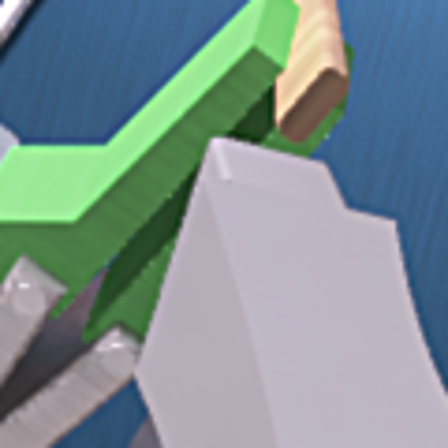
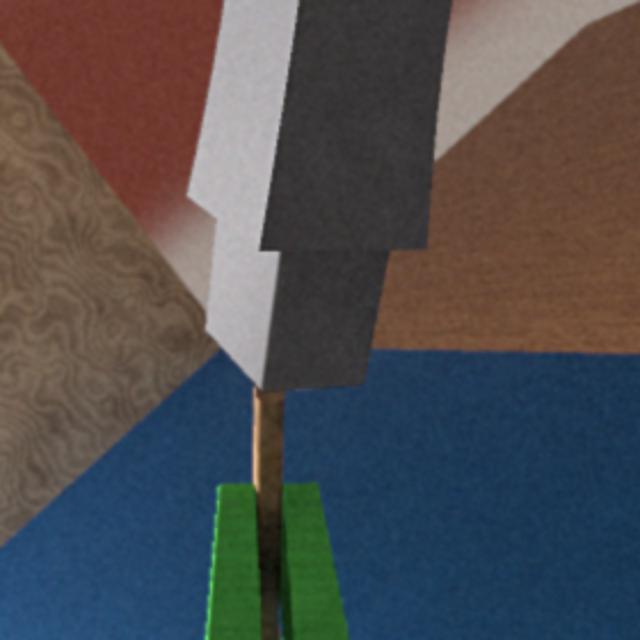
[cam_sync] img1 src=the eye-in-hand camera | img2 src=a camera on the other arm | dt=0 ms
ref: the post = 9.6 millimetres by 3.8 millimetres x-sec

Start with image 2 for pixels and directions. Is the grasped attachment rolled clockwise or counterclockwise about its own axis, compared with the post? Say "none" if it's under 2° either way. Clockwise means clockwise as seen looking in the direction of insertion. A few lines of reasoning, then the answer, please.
Across its leading end, its midline runs from (230,359) to (329,353)
Matched to the post, that would run from (226,351) to (335,361)
So it's rolled about 21° counterclockwise
Answer: counterclockwise

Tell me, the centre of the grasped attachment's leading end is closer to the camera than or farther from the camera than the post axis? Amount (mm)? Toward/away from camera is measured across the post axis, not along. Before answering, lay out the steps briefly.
Image 2: leading end at (281,356), post at (269,383)
Image 1: leading end at (244,229), post at (313,105)
Let g be the gap along the axis, d the offset away from image 2's camera, and s the offset to the right in image 2
s ≈ 1.5 mm
In image 2 it looks 3.2 mm out along the axis: 0.88 g + 0.47 d = 3.2
In image 1 it looks 12.4 mm out along the axis: 0.31 g - 0.64 d + 0.7 s = 12.4
Solving: g = 10.4 mm, d = -12.7 mm
Answer: 12.7 mm closer

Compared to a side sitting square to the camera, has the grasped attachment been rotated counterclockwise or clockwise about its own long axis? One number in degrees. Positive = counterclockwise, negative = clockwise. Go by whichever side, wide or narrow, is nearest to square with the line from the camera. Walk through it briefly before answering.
Across its leading end, its midline runs from (230,359) to (329,353)
Square to the camera, that would run from (227,348) to (335,364)
So it's rolled about 27° counterclockwise
Answer: 27

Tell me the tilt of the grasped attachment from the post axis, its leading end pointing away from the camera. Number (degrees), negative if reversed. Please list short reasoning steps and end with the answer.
If it were straight, the grasped attachment would be seen about 64° from end-on
It's seen about 68° from end-on
Its tail end leans 68 - 64 = 4° farther from the camera, so its leading end points closer to the camera
Answer: -4

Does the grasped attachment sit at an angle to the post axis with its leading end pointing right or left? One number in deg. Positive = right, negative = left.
-7

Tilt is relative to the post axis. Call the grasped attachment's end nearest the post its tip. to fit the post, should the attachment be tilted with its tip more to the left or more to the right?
right

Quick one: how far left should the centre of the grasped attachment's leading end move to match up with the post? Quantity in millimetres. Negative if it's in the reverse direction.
1.5

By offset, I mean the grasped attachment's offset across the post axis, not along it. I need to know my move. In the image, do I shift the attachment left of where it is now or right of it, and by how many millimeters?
Left of it, 1.5 mm
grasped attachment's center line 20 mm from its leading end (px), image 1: (270,316)
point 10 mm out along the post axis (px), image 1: (316,135)
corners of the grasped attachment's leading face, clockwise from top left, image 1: (212,134), (330,164), (275,320), (158,295)
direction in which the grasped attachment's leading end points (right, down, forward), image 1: [-0.25, -0.35, 0.90]
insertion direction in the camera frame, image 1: [-0.11, -0.33, 0.94]
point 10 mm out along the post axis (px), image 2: (270,316)
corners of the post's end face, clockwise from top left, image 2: (254,368), (281,367), (285,400), (256,401)
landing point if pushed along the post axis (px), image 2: (279,432)
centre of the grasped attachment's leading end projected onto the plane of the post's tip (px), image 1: (245,194)

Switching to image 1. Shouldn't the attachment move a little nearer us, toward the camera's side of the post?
Yes

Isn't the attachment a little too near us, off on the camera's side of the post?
No

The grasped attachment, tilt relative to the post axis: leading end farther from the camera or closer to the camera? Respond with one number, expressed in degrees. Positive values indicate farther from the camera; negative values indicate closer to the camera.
-2
